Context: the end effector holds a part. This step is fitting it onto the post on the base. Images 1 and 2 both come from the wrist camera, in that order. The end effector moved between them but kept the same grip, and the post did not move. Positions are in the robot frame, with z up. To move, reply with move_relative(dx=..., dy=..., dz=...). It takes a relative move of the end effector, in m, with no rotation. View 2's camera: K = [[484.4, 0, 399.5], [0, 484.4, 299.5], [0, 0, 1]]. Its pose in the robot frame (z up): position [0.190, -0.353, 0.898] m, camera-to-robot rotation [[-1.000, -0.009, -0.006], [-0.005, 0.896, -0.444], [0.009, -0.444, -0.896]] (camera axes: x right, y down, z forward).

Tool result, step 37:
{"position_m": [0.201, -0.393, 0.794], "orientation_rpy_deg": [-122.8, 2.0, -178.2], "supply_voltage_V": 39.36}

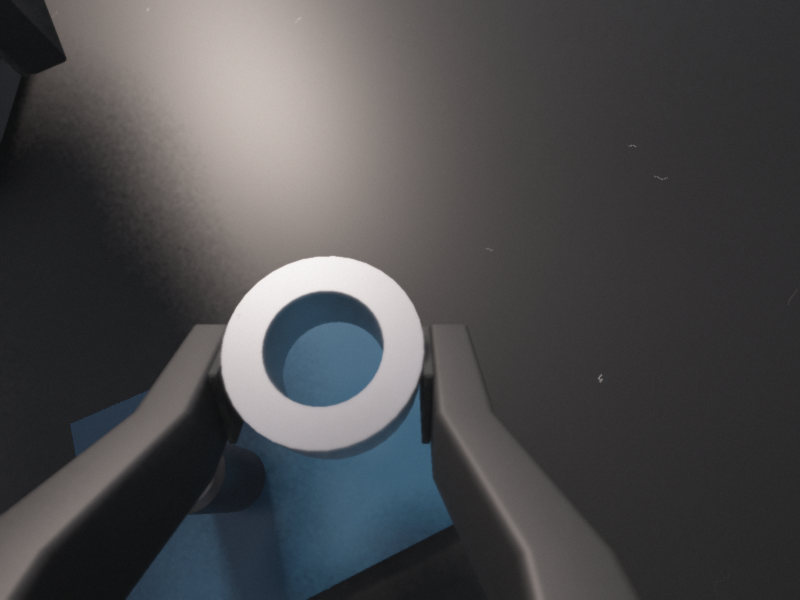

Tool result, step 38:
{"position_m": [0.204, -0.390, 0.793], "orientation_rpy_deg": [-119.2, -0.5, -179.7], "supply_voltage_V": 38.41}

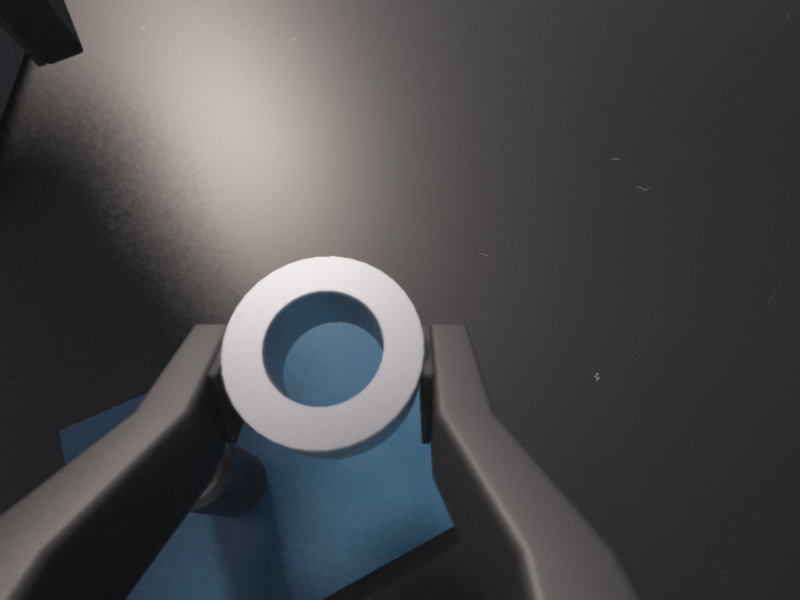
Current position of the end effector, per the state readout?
[0.204, -0.390, 0.793]

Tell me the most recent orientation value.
[-119.2, -0.5, -179.7]

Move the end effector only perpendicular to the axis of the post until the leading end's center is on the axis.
move_relative(dx=0.033, dy=0.020, dz=0.000)

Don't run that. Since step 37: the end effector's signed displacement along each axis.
[0.003, 0.003, -0.001]
